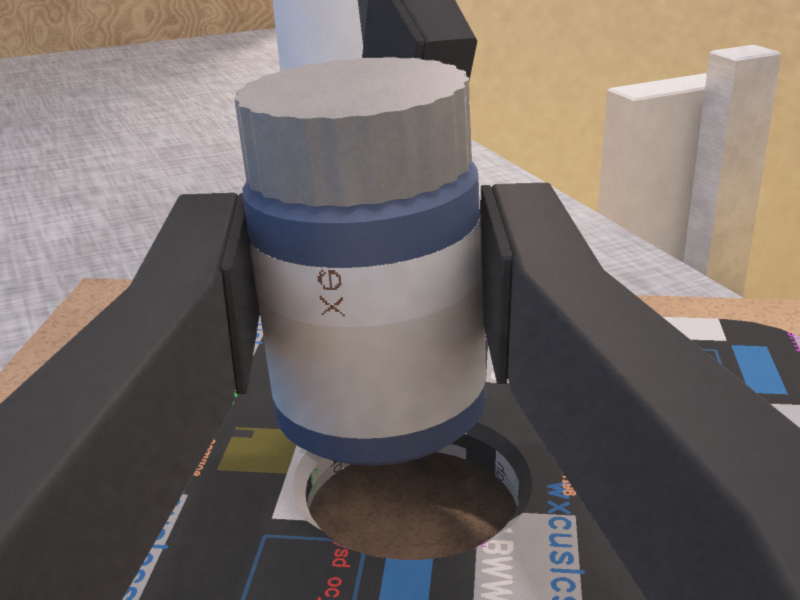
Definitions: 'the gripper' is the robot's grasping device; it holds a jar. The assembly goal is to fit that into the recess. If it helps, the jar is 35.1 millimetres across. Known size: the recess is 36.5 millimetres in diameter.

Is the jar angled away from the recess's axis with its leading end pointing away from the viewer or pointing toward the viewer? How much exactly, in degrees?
Toward, 1°
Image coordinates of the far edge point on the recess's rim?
[409, 416]
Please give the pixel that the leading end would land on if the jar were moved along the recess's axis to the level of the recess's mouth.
[383, 467]
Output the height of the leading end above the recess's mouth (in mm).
11.9 mm
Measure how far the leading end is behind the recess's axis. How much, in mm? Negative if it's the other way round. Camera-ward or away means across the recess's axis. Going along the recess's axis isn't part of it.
2.9
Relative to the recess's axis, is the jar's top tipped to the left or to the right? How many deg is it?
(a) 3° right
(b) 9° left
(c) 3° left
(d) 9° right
c
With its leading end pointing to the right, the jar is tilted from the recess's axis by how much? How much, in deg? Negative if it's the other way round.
3
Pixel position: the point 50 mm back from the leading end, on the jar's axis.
[354, 117]
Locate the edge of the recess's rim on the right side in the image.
[519, 474]
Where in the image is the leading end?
[381, 409]
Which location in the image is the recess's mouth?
[412, 477]
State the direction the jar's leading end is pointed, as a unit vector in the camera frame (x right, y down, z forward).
[0.07, 0.89, 0.44]
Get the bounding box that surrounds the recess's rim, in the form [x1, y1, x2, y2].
[304, 416, 519, 550]
